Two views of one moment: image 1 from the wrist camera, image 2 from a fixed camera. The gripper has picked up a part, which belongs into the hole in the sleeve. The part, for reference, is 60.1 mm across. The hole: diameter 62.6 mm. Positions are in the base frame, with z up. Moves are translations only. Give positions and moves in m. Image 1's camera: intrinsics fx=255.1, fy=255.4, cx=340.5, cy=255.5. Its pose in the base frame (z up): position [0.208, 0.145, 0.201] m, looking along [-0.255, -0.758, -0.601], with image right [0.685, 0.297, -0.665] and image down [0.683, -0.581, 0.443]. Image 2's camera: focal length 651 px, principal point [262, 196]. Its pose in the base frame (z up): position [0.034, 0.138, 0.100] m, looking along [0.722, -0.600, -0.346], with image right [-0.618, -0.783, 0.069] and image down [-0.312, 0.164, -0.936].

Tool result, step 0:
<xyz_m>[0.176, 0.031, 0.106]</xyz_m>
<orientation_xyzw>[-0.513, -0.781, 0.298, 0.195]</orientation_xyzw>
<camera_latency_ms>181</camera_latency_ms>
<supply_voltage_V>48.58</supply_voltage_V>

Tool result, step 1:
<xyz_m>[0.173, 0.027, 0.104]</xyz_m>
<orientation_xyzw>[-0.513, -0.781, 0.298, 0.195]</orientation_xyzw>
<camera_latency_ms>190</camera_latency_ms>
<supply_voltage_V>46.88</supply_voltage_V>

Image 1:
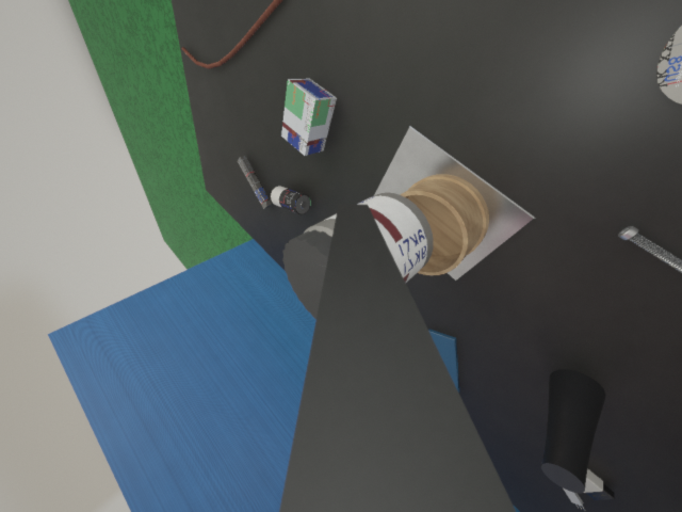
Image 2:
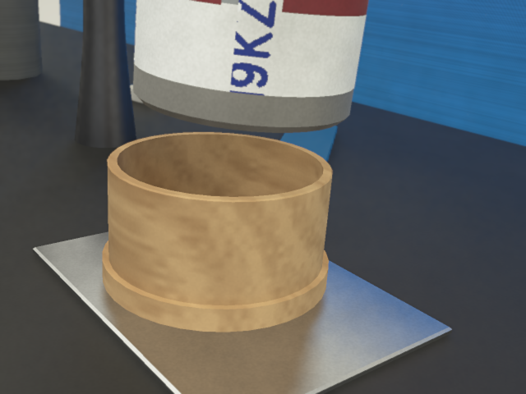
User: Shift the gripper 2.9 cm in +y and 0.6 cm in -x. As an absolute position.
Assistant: [0.167, 0.056, 0.104]
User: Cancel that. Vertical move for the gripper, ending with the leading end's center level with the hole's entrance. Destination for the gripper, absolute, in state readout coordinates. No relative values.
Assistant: [0.173, 0.027, 0.084]
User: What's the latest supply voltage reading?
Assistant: 46.88 V
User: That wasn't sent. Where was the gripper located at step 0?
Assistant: [0.176, 0.031, 0.106]
